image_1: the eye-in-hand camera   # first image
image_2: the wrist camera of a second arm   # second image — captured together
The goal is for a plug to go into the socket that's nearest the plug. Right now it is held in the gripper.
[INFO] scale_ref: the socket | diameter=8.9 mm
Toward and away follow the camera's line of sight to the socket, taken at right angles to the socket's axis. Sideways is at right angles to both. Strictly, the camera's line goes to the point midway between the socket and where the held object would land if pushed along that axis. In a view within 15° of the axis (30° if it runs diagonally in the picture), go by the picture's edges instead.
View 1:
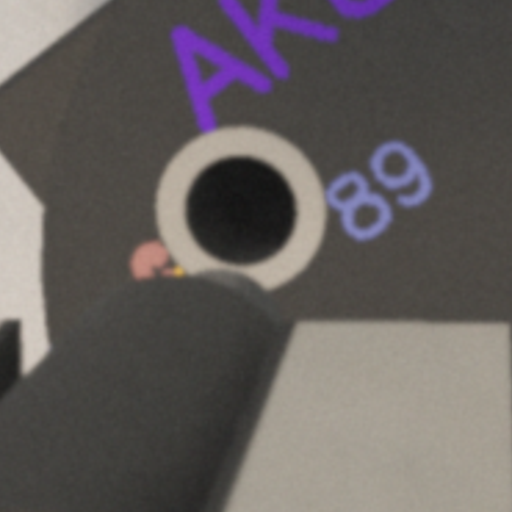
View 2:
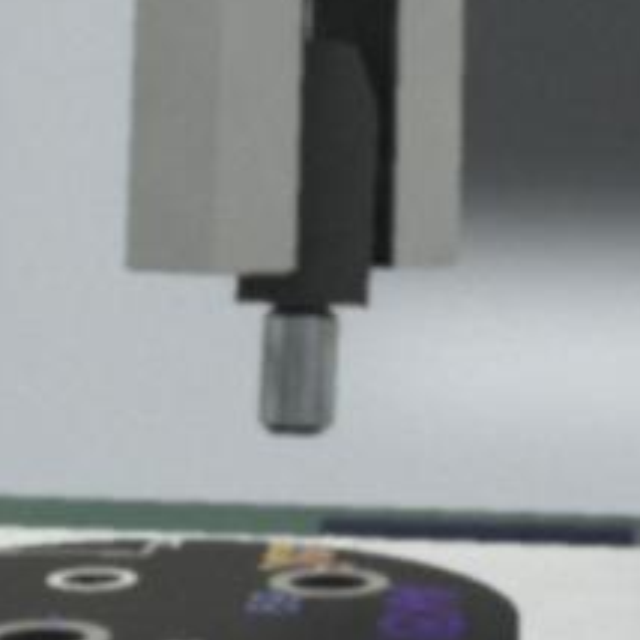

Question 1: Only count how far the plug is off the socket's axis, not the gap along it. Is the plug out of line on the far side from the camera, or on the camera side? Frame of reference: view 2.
On the far side from the camera, 2.2 mm.

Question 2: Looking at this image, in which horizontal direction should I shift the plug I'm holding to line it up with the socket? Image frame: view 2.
To the right.

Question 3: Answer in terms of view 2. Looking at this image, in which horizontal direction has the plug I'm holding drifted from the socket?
To the left.

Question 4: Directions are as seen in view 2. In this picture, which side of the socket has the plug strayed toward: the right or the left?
It has strayed toward the left.

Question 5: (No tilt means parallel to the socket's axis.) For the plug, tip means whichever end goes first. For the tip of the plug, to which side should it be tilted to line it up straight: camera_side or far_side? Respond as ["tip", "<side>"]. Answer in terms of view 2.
["tip", "far_side"]
